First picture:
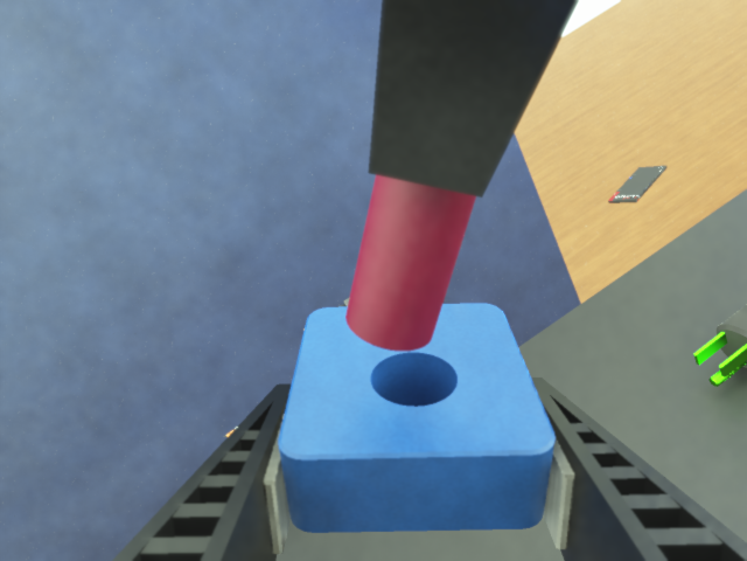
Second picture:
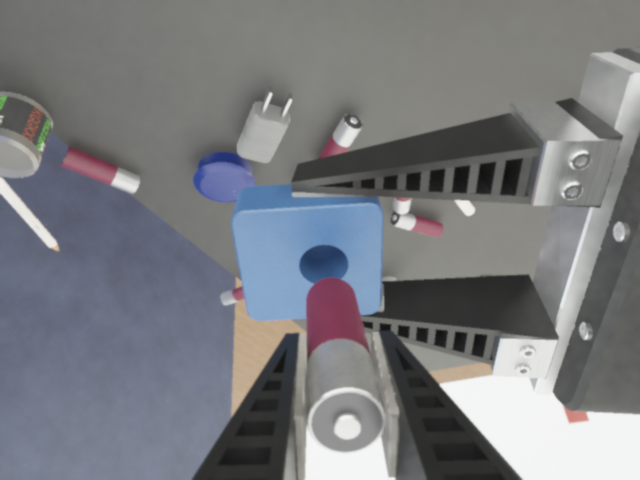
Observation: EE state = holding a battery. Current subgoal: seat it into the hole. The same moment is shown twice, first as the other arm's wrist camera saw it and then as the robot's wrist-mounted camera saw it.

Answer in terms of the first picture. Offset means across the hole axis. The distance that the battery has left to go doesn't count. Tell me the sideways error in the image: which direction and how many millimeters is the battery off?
Left, 4 mm
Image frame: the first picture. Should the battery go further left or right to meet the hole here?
right
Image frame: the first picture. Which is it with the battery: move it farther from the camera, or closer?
Move it farther from the camera, 2 mm.
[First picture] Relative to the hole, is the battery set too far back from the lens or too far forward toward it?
Too far forward toward the lens, 2 mm.
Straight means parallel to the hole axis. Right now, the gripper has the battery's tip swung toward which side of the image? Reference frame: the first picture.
Left
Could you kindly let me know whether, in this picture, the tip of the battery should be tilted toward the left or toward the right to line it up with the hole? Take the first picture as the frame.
The tip should be tilted toward the right.
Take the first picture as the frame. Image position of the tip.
(388, 326)
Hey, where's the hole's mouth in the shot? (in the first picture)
(413, 377)
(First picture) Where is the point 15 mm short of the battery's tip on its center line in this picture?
(411, 242)
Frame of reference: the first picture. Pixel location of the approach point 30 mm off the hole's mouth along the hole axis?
(413, 212)
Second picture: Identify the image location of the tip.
(331, 300)
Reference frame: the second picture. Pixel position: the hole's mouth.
(323, 265)
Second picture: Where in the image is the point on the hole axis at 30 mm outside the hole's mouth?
(328, 336)
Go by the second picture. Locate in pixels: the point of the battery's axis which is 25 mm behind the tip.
(337, 347)
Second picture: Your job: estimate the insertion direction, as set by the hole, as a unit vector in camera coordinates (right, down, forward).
[-0.03, -0.53, 0.85]
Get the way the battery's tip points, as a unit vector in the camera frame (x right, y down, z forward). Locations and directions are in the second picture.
[-0.03, -0.31, 0.95]
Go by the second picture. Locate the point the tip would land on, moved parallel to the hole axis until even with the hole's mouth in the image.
(329, 275)
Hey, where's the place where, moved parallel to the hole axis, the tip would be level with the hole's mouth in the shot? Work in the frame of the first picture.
(390, 383)
